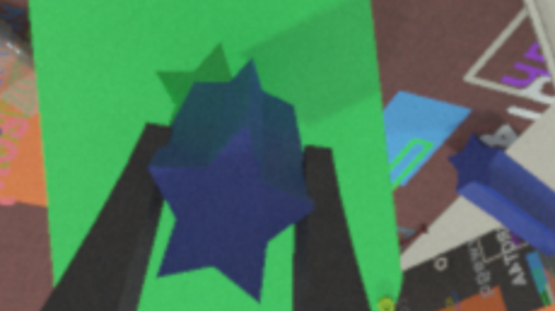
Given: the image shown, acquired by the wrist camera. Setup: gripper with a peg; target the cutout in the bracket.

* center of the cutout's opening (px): [207, 102]
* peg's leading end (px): [240, 110]
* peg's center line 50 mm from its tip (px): [232, 161]
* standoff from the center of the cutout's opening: 12.4 mm
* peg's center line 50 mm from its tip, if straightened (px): [228, 178]
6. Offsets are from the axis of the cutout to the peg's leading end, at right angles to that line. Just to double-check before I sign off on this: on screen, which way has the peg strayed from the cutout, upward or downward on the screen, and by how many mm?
Upward, 1.1 mm
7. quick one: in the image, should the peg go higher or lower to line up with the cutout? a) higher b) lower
b
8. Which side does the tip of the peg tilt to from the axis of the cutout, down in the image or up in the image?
down
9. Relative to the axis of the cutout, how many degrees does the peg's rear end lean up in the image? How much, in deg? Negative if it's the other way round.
4
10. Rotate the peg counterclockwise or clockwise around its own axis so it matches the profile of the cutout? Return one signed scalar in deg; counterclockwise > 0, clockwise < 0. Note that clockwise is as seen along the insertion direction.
1
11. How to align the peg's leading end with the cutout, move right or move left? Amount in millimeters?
left, 9.7 mm
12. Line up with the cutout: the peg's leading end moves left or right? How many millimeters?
left, 9.7 mm
